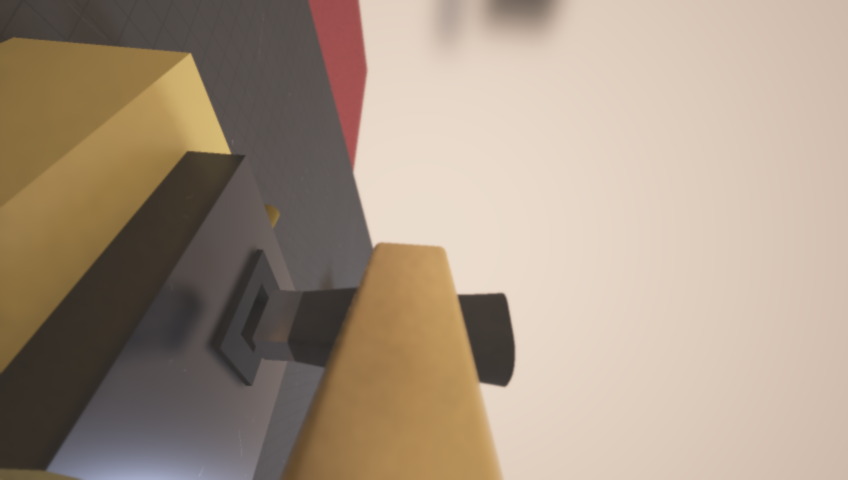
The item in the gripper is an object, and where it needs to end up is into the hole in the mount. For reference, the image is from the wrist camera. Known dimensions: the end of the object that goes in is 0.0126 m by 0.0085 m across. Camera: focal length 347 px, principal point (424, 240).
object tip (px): (267, 323)
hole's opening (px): (257, 317)
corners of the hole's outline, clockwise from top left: (261, 282), (271, 303), (253, 353), (240, 334)
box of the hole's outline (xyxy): [240, 282, 271, 353]
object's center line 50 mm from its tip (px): (491, 337)
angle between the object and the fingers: 90°
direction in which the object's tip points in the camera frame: [-1.00, -0.07, -0.04]
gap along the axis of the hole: 7.1 mm
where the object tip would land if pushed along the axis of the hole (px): (234, 321)
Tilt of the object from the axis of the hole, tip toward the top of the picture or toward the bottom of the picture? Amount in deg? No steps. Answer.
0°
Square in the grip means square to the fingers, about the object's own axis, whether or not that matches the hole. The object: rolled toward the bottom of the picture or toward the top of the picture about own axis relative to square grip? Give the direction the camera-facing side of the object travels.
down
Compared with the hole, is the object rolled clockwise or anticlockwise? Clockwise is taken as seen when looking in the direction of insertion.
clockwise
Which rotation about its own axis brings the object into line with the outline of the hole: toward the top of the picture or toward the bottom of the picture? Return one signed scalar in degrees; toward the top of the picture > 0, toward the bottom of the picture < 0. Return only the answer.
-3
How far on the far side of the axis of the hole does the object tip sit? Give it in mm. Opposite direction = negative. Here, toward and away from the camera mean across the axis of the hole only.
-11.9
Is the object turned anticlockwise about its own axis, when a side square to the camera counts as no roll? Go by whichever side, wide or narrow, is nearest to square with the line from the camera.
no
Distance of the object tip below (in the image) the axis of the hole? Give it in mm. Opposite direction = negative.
1.3
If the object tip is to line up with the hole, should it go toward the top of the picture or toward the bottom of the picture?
up
